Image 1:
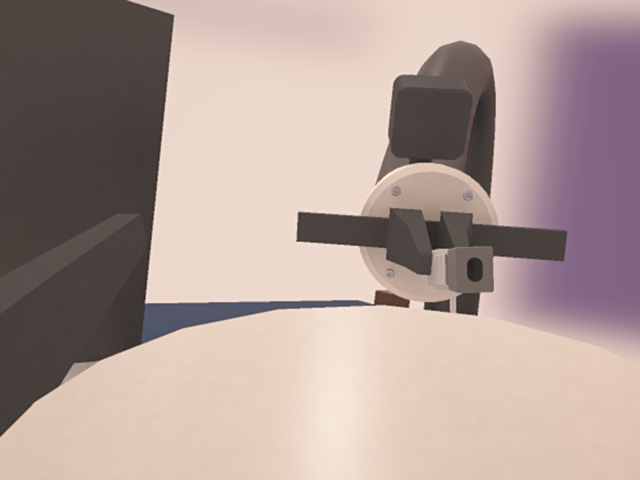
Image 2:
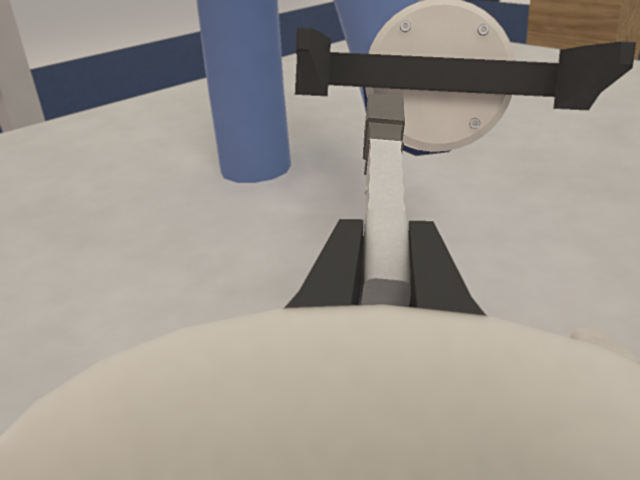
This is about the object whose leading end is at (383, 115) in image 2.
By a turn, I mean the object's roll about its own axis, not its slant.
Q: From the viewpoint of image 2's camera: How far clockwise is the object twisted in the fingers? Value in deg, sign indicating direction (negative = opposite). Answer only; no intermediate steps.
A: +5
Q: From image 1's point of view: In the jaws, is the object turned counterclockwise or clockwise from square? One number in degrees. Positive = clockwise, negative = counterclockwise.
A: -5
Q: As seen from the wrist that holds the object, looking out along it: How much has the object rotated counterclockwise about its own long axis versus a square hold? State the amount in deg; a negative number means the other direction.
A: -5
